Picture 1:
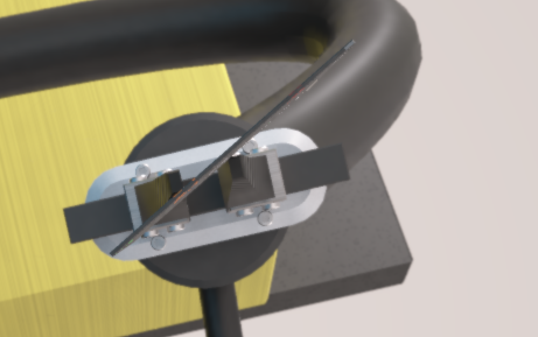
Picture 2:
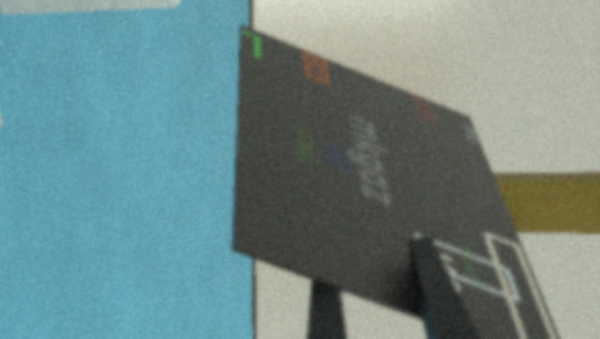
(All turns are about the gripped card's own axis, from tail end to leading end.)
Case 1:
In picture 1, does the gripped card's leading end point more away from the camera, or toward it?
toward

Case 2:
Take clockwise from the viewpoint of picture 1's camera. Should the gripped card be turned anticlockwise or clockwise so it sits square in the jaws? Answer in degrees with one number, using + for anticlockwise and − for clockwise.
-28.7
